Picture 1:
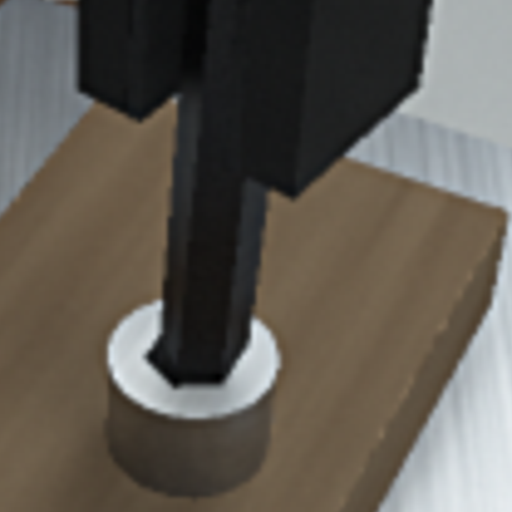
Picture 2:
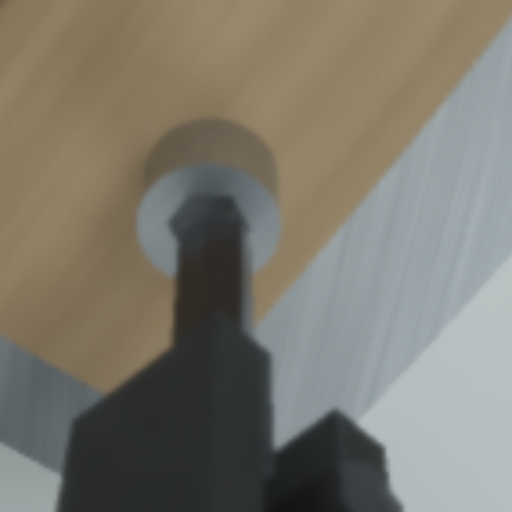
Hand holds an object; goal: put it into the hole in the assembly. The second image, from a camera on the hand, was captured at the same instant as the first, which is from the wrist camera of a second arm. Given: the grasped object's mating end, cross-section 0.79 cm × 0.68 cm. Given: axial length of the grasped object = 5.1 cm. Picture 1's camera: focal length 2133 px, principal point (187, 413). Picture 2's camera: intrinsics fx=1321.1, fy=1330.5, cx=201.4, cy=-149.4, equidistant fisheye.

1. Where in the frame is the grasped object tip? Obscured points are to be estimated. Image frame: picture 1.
(203, 344)

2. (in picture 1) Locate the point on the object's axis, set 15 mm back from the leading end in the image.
(216, 225)

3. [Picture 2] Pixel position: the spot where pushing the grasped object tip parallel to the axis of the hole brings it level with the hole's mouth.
(216, 231)

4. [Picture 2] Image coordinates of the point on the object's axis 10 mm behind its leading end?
(214, 301)

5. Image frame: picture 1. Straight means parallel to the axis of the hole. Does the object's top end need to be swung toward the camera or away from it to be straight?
The top end needs to be swung away from the camera.

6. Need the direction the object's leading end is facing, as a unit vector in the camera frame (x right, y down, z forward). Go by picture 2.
[0.02, -0.34, 0.94]

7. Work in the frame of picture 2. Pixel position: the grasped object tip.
(215, 240)

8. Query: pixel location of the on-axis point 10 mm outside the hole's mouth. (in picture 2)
(205, 279)

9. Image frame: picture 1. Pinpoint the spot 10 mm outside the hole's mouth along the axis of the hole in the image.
(198, 272)

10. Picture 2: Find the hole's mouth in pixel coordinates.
(208, 226)

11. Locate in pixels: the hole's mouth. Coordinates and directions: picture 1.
(193, 356)

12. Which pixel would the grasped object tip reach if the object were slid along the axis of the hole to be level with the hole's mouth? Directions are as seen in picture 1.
(202, 359)

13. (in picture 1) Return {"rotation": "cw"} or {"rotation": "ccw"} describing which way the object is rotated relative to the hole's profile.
{"rotation": "cw"}

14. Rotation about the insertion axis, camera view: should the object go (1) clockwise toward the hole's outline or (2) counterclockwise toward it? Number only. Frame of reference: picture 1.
2

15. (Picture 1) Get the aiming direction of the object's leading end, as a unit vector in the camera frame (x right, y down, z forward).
[-0.06, 0.62, 0.78]

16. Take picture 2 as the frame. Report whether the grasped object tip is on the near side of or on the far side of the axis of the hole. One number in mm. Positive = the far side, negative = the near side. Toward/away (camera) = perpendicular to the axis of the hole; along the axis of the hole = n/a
0.5
